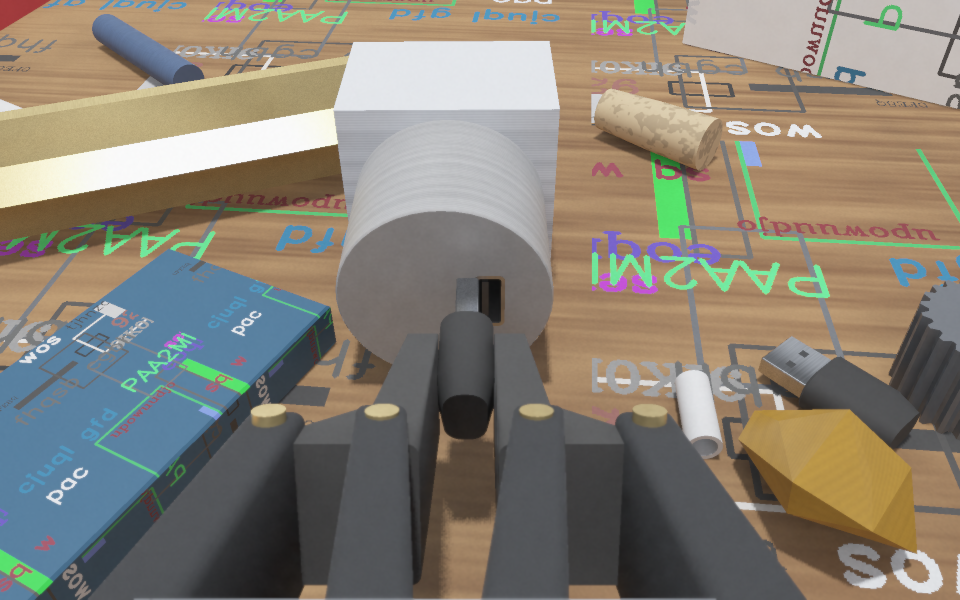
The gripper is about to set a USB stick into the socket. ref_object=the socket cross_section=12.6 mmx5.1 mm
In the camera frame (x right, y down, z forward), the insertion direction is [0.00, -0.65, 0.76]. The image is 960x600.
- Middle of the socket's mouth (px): (489, 301)
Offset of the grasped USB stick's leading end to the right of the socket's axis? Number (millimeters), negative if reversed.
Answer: -4.6
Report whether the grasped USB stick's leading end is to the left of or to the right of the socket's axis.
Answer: Left
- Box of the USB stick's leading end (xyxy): [456, 277, 478, 321]
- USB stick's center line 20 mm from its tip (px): (466, 367)
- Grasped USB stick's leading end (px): (467, 299)
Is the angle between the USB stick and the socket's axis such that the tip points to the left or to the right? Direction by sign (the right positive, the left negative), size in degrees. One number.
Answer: 0
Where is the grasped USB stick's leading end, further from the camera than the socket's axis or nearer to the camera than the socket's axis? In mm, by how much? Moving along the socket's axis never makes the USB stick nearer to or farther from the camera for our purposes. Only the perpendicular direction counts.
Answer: Nearer, 4.8 mm
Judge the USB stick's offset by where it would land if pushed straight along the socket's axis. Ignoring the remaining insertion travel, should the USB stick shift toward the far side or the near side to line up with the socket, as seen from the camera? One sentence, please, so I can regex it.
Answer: It should shift toward the far side.
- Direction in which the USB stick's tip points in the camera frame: [0.00, -0.65, 0.76]
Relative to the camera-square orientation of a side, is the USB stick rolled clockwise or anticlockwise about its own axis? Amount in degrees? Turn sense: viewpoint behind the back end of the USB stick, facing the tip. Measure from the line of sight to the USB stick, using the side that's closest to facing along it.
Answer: Anticlockwise, 2°
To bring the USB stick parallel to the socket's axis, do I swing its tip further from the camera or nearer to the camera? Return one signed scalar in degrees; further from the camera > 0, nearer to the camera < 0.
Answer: 0
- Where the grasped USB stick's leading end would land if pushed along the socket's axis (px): (468, 284)
